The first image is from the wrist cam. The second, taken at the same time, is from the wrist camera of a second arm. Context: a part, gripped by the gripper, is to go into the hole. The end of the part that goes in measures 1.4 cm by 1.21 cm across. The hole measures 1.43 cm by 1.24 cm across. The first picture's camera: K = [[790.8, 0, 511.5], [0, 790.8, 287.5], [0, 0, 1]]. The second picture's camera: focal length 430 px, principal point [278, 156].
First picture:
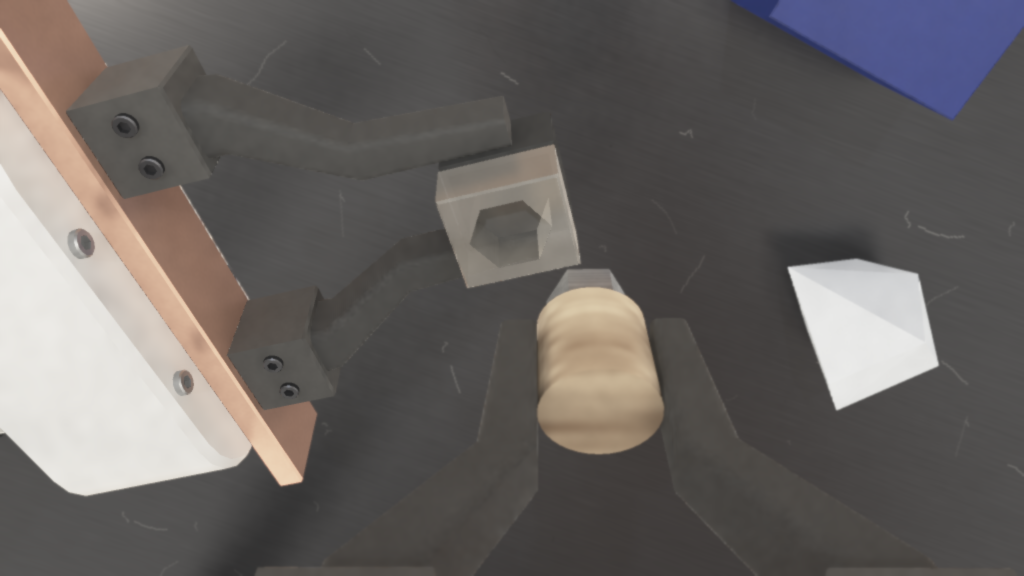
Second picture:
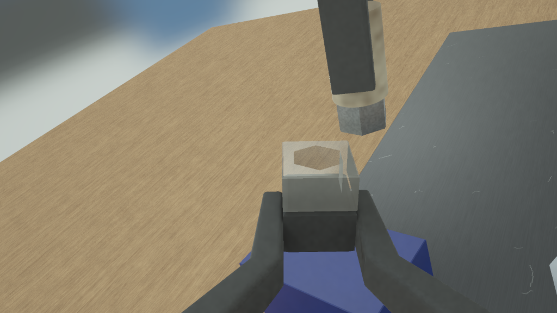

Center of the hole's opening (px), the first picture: [510, 235]
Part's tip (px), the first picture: [587, 298]
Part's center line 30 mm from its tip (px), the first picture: [599, 407]
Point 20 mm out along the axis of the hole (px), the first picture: [513, 312]
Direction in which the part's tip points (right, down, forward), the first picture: [0.03, -0.49, 0.87]
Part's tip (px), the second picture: [363, 125]
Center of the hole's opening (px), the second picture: [317, 157]
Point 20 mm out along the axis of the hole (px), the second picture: [319, 82]
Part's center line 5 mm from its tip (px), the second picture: [361, 108]
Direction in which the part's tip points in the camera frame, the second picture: [0.19, 0.87, 0.45]
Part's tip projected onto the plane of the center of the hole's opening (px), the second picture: [362, 139]
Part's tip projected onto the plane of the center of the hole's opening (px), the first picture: [584, 282]
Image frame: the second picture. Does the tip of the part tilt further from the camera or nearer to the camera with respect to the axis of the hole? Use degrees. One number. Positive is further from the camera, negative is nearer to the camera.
1.9
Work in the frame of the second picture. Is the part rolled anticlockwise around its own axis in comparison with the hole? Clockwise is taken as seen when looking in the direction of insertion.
No
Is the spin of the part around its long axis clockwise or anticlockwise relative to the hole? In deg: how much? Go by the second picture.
Clockwise, 12.7°
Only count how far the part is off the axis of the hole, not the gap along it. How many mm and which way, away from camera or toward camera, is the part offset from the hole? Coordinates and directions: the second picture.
11.9 mm away from the camera.
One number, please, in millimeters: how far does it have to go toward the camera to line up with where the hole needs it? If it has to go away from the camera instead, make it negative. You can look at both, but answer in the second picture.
+11.9 mm
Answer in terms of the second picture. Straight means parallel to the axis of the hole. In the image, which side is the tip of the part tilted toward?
Right
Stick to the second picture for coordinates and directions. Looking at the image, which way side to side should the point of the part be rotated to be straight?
Left
